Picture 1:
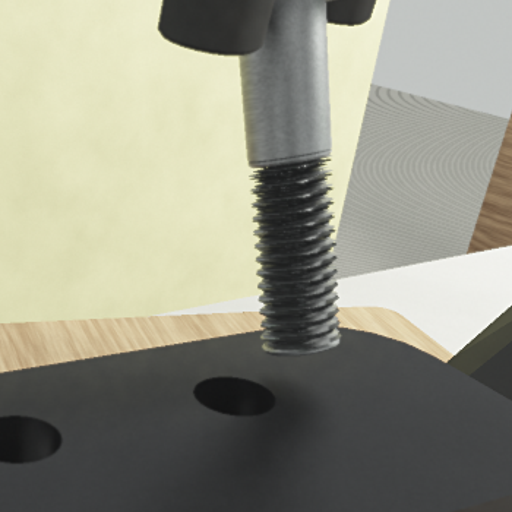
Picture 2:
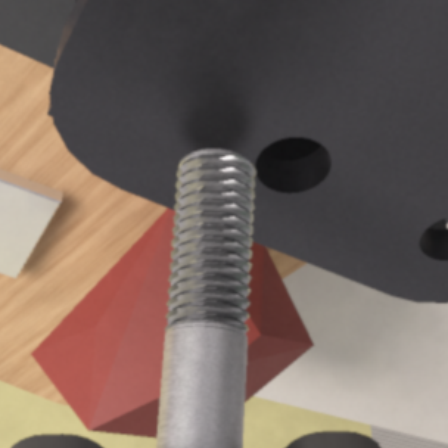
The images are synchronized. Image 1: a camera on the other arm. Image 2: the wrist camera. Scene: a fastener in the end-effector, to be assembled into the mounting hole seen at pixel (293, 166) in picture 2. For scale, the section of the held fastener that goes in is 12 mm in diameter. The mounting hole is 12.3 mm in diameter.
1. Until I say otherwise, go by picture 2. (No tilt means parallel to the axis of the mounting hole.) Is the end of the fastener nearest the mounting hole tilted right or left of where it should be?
right
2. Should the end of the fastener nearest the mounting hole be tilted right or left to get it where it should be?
left
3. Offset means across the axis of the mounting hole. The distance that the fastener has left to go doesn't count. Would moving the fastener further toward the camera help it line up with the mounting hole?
No
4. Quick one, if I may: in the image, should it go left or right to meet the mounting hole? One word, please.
right
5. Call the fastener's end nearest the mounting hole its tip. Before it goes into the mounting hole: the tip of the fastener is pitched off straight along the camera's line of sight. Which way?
Toward the lens
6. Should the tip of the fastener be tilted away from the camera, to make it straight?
Yes
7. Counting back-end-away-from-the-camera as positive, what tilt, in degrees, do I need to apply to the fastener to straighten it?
-17 degrees
